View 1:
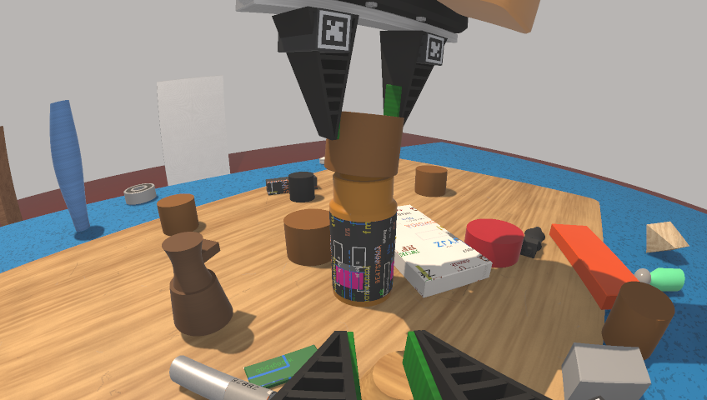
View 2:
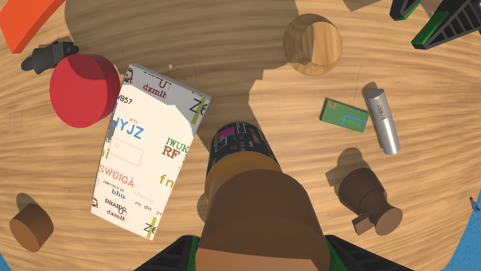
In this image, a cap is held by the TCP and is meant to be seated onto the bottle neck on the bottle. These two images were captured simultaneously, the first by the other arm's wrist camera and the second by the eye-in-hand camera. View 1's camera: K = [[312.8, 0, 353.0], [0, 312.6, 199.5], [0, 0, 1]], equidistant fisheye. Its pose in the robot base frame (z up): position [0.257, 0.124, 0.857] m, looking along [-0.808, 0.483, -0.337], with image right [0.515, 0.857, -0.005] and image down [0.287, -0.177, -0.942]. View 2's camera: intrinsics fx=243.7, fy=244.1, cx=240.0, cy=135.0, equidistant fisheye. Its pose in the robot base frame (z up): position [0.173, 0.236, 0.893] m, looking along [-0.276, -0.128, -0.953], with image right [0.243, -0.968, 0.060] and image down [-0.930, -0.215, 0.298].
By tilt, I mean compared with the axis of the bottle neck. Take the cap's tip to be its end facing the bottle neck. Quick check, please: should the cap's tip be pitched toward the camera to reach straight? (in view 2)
Yes
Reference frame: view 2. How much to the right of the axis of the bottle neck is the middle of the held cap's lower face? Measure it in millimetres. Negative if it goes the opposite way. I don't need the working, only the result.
4.3
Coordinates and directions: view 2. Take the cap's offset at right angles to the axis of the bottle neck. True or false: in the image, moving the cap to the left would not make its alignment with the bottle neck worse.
True
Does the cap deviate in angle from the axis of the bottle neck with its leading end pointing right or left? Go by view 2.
right
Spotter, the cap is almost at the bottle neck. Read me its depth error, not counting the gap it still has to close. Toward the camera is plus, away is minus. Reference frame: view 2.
+1.1 mm
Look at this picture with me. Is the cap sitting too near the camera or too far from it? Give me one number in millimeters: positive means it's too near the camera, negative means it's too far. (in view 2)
+1.1 mm
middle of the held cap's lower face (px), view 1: (360, 169)
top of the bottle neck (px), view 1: (363, 173)
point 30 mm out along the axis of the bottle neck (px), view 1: (363, 118)
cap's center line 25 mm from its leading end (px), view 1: (365, 121)
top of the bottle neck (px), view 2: (249, 213)
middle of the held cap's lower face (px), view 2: (261, 214)
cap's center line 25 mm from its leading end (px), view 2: (262, 260)
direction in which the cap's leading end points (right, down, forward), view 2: [0.05, -0.27, 0.96]
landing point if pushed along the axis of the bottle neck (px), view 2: (259, 209)
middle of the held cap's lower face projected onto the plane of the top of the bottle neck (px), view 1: (360, 175)
